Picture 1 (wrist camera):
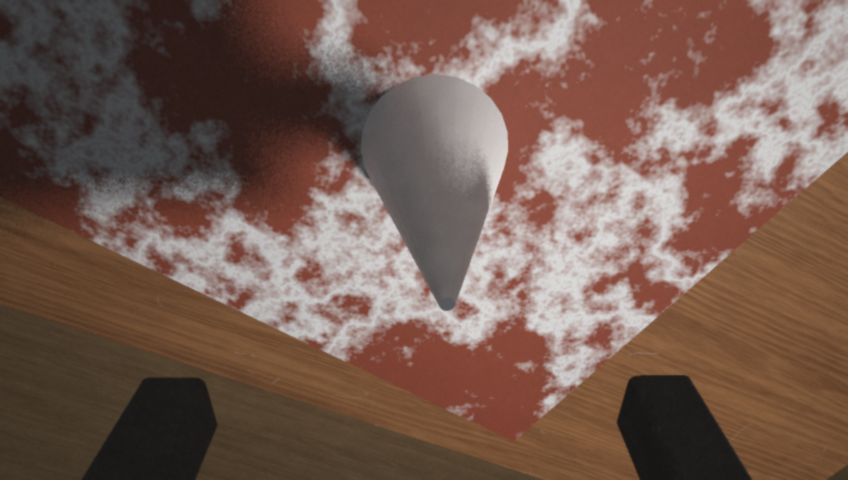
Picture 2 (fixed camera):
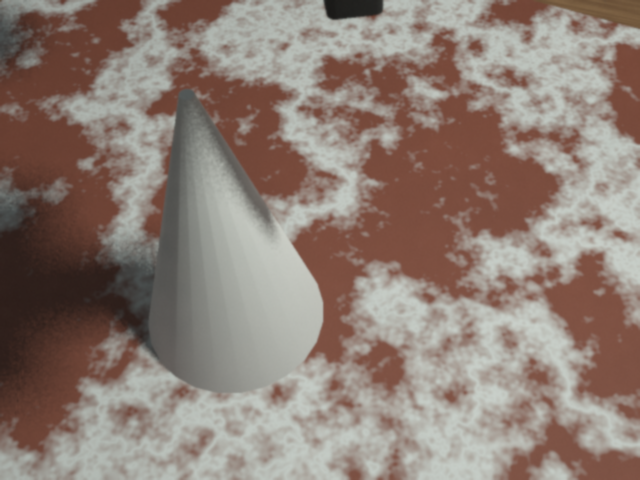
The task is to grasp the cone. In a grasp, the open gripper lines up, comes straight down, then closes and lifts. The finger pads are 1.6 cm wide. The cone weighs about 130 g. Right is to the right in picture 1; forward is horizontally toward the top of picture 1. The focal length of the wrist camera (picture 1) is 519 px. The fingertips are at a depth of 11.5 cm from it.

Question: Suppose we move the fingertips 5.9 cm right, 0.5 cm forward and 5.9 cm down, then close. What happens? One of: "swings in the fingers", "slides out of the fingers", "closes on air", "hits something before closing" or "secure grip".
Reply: hits something before closing
